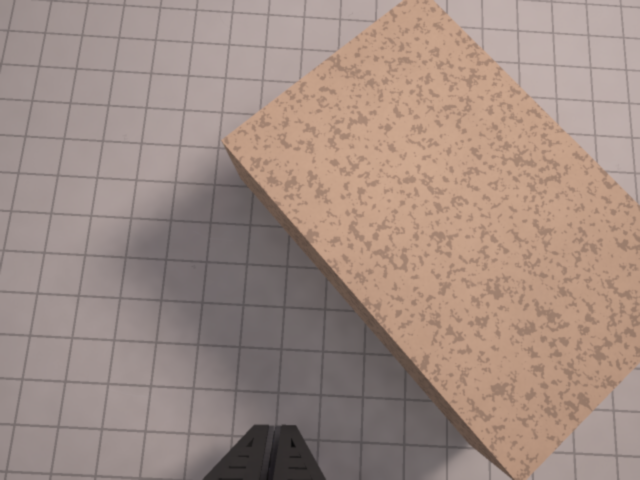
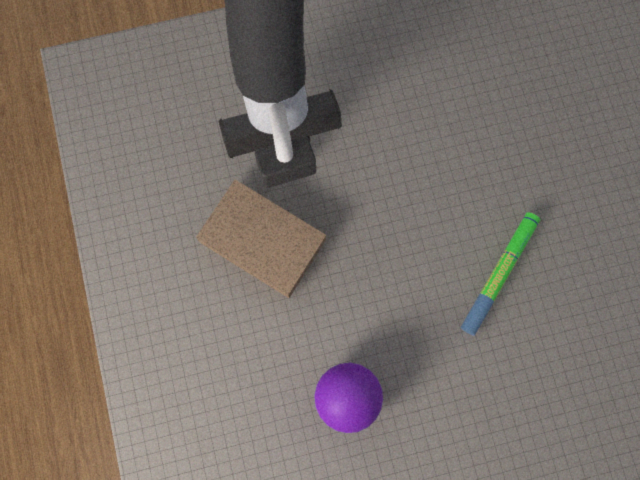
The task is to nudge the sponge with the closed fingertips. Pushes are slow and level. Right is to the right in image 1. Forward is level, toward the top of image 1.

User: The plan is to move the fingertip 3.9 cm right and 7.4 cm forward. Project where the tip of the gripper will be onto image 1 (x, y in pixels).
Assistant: (407, 177)

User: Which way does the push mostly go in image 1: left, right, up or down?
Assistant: up

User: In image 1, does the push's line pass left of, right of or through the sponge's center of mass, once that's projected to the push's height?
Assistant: Left of it

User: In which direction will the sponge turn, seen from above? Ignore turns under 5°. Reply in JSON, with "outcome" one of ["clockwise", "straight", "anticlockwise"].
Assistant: {"outcome": "clockwise"}

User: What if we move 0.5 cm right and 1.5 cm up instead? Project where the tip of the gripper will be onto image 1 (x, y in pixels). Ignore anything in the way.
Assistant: (292, 449)
